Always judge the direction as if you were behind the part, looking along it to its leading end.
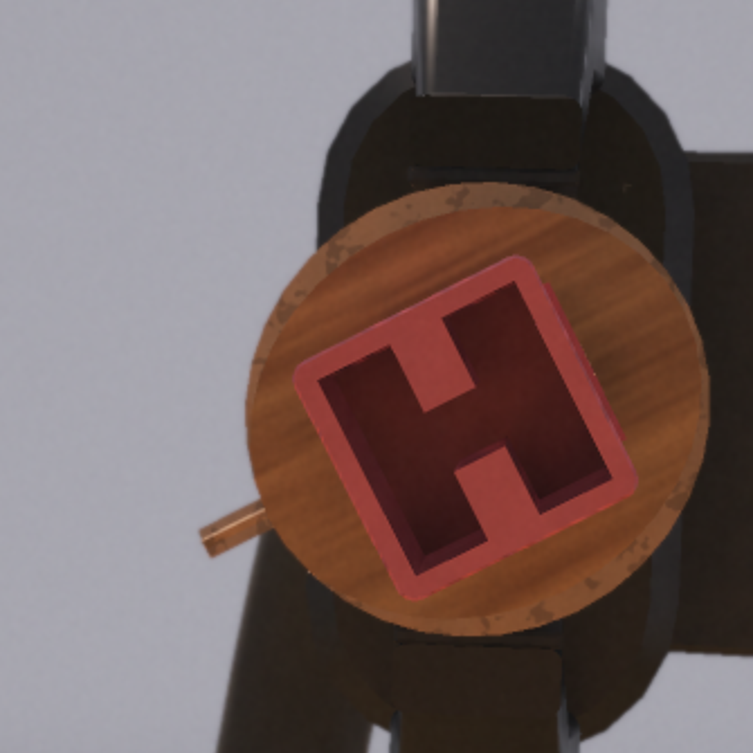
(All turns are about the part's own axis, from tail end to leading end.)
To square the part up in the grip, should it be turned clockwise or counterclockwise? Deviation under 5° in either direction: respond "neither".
counterclockwise
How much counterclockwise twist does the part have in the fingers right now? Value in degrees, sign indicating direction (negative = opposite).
-28.5
